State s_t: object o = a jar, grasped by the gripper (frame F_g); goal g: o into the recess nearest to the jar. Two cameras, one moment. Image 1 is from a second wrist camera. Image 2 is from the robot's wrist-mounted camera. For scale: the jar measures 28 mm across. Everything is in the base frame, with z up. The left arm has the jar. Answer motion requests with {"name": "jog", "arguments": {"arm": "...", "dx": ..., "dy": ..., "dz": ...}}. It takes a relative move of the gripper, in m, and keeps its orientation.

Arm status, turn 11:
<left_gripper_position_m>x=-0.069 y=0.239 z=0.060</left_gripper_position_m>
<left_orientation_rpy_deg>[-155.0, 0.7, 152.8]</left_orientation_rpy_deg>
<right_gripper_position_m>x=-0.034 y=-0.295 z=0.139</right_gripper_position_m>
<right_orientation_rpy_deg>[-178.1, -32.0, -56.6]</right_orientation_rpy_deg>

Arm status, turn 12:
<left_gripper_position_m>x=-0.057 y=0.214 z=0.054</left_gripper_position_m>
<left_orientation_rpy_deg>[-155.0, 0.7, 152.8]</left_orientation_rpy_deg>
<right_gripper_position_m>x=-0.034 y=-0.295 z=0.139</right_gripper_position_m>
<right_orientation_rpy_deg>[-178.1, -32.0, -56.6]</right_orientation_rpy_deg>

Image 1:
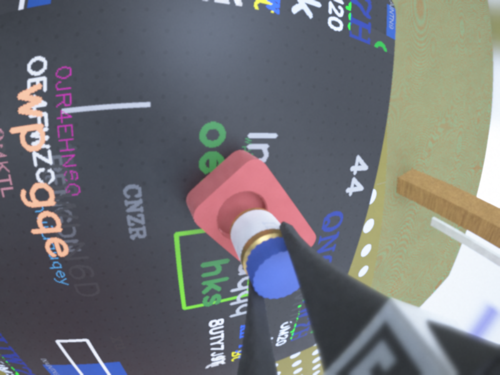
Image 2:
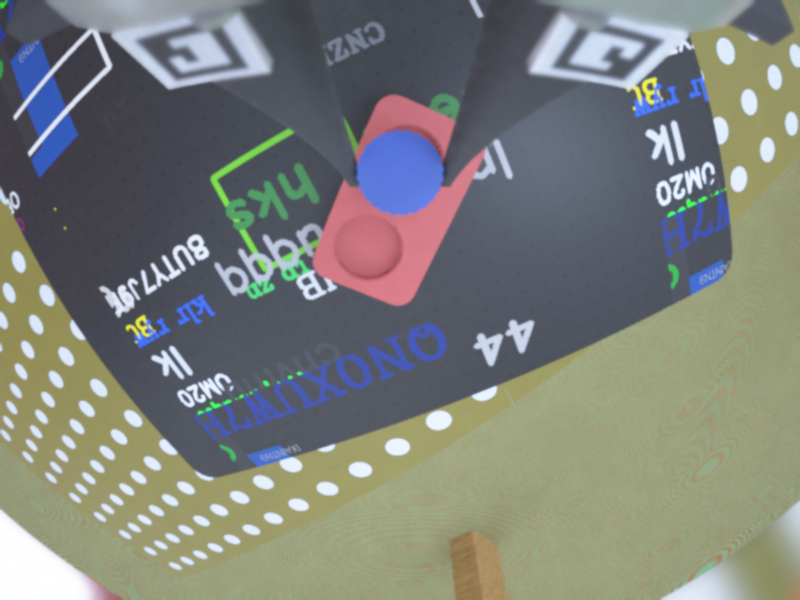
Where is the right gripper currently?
x=-0.034 y=-0.295 z=0.139
